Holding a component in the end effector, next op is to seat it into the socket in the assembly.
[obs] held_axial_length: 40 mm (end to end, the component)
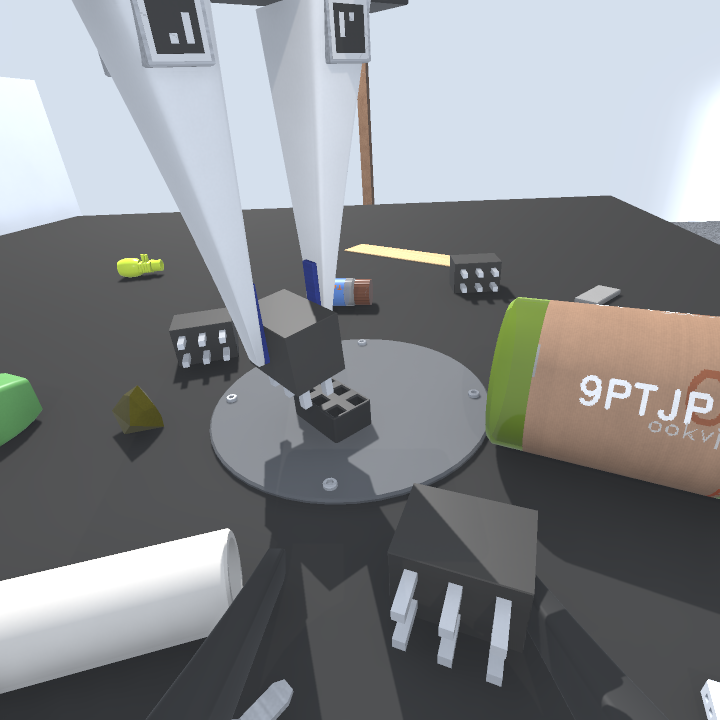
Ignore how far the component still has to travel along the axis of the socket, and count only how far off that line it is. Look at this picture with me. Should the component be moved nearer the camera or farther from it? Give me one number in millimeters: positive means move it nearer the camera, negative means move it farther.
-1.9 mm
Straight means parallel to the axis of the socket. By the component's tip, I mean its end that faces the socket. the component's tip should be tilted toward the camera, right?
yes
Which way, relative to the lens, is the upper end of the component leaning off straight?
Toward the lens
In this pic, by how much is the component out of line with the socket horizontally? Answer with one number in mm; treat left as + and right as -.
+12.7 mm
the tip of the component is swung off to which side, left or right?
right
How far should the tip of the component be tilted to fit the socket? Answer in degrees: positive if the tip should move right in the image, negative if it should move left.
-2.9°
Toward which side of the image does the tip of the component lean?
Right
